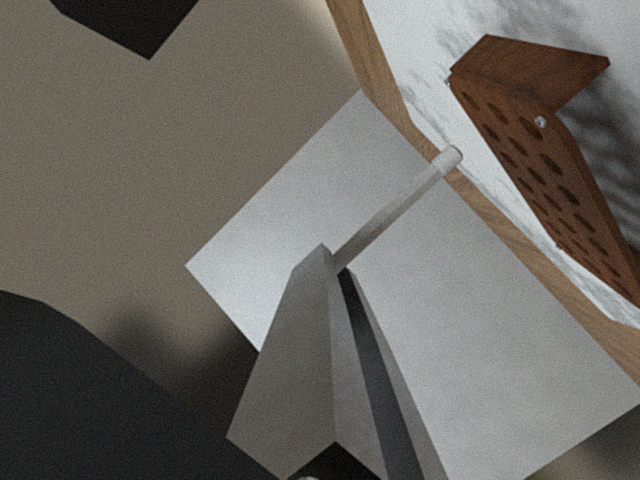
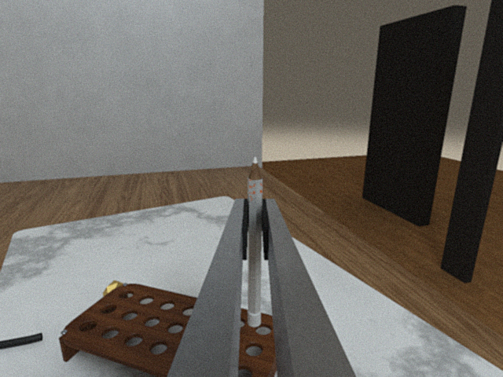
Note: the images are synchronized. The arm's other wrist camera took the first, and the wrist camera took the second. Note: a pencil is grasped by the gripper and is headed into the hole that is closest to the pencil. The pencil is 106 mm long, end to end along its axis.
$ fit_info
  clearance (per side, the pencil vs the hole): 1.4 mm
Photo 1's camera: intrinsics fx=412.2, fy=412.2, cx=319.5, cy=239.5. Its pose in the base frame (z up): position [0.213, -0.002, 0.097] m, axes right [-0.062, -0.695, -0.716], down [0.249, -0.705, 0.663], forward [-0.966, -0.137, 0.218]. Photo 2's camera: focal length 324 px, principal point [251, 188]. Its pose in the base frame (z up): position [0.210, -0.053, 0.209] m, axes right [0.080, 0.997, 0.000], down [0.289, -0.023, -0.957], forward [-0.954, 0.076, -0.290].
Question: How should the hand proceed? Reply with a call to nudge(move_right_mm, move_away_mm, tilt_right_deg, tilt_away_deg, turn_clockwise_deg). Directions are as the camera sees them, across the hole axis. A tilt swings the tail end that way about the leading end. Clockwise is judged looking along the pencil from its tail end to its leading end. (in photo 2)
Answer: nudge(0.0, 0.7, 0, 3, 0)
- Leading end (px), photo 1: [457, 150]
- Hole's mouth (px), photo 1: [497, 114]
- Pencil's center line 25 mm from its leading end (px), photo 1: [410, 194]
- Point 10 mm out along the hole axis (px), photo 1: [476, 132]
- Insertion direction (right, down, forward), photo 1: [0.72, -0.66, -0.22]
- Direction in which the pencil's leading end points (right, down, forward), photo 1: [0.72, -0.68, -0.16]
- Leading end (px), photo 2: [254, 323]
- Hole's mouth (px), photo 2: [254, 348]
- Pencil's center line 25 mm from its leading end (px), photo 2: [254, 290]
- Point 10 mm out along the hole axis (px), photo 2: [254, 335]
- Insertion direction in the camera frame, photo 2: [0.00, 0.96, 0.29]
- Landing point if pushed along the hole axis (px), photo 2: [254, 349]
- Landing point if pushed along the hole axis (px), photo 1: [498, 114]
